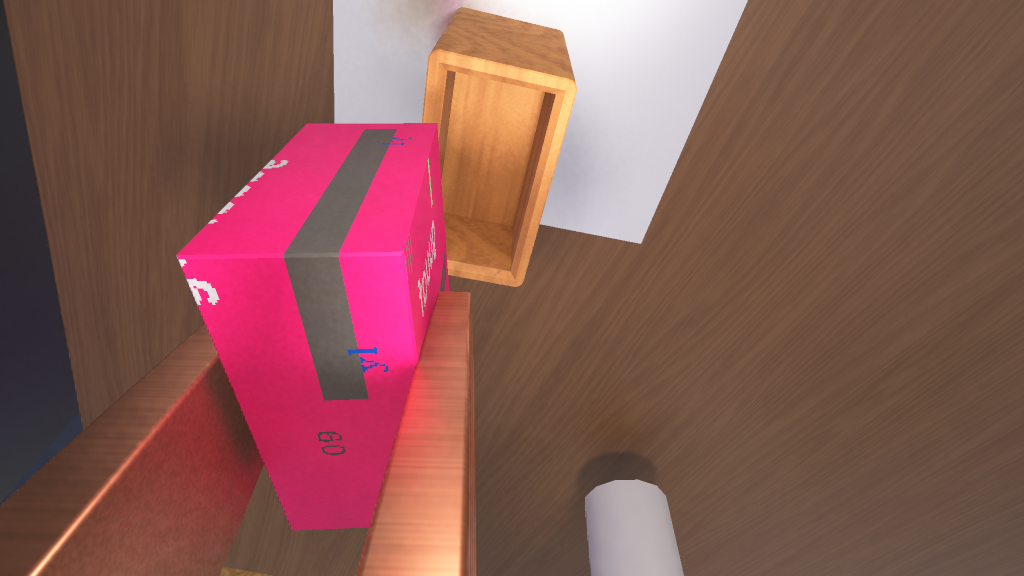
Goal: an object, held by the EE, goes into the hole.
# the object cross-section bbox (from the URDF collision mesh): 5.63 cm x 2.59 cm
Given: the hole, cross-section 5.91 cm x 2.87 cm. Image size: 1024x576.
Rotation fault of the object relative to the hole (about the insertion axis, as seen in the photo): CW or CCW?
CCW
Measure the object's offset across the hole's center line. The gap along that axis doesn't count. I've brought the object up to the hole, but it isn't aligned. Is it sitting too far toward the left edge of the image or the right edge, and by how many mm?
The left edge, 18.9 mm
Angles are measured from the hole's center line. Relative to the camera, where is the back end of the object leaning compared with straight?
Toward the camera
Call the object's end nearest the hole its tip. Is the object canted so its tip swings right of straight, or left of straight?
Left
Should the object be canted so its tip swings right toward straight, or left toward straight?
Right
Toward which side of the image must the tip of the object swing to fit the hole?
Right
